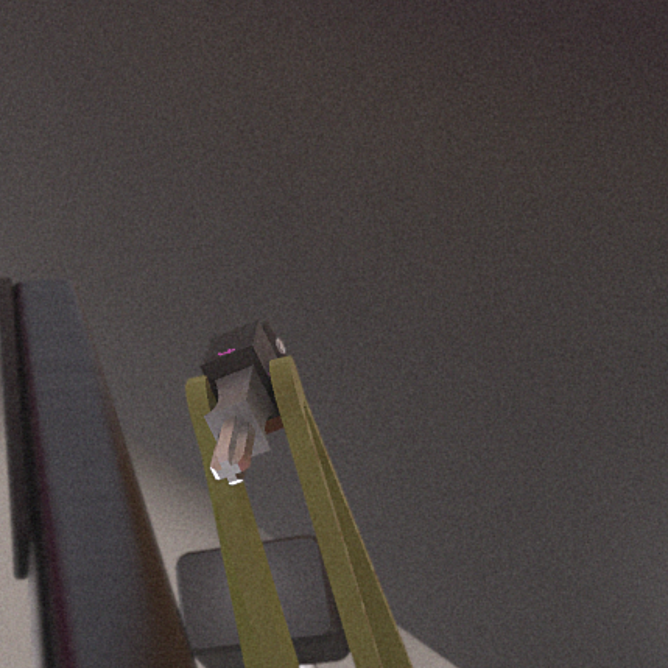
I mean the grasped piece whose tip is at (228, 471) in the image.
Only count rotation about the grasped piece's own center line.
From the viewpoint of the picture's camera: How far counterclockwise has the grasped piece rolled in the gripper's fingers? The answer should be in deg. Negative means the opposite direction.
9
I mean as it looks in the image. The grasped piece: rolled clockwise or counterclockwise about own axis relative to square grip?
counterclockwise
